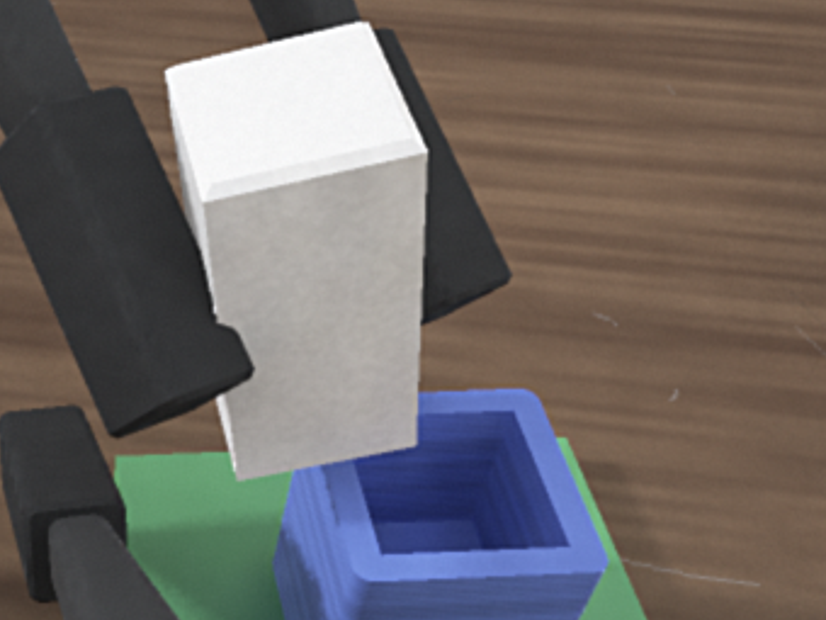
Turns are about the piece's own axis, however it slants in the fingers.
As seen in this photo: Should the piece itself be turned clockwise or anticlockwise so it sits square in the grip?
anticlockwise

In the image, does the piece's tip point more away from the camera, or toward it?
away

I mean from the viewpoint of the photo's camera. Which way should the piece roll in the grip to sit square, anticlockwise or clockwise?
anticlockwise
